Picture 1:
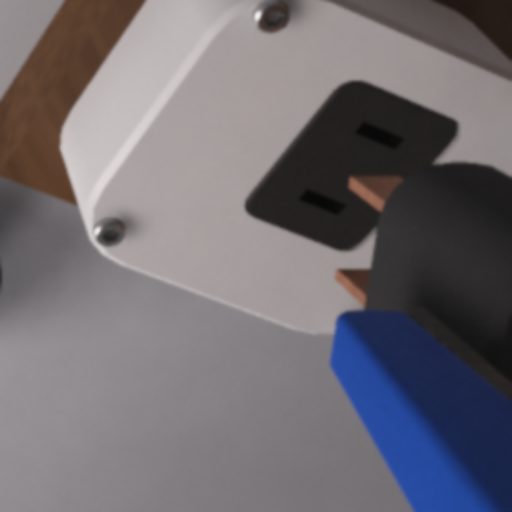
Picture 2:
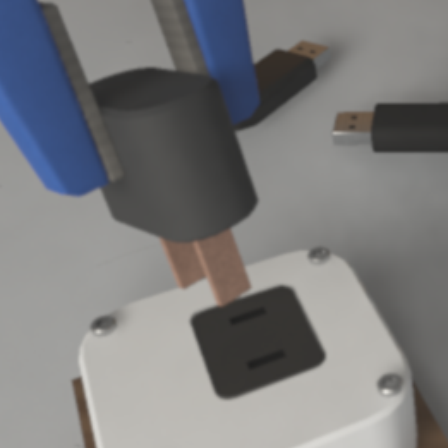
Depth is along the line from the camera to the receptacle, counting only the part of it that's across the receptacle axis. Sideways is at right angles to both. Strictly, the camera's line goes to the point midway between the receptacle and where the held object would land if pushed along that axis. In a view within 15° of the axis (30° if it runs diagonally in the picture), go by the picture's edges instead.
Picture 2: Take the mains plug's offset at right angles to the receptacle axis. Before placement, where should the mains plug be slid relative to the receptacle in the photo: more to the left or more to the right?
It should be slid more to the right.
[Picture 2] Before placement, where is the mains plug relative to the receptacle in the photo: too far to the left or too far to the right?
It's too far to the left.
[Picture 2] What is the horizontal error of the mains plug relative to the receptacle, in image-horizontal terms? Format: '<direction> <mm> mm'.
left 5.0 mm
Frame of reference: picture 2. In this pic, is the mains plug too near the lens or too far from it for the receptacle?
Too near
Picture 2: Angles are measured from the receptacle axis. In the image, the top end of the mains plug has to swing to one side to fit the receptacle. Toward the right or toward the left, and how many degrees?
Toward the right, 6°
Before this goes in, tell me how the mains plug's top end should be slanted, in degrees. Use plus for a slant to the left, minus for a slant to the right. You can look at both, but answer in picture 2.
-6°
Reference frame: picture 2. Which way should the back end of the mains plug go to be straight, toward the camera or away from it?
Toward the camera, by 15°.
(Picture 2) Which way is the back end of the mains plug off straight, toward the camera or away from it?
Away from the camera, by 15°.
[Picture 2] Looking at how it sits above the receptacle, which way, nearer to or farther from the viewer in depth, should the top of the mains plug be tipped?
Toward the viewer
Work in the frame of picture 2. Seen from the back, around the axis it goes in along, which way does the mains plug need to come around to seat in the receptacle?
Clockwise
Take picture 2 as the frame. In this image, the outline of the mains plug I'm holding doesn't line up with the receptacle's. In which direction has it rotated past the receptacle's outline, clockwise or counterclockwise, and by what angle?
Counterclockwise, 22°.
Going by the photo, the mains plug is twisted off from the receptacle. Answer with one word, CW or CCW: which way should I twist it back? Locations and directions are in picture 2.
CW
